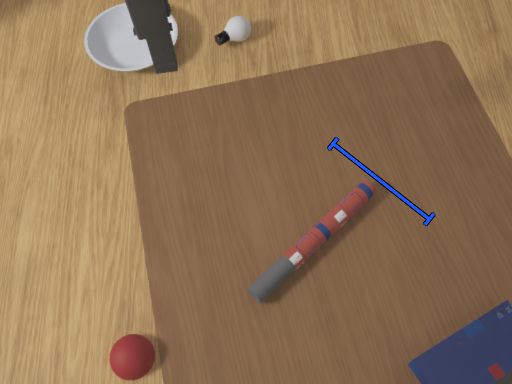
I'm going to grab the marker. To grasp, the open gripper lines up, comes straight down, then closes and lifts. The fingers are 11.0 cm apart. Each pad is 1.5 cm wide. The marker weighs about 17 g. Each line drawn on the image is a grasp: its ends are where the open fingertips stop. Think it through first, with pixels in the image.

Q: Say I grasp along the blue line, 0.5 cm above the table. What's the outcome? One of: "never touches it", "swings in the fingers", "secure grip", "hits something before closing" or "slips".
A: Open fingertips: (333, 143) and (429, 219)
Way in: clear.
Between the pads: nothing. They close 0.7 cm to the side of it.
Answer: never touches it
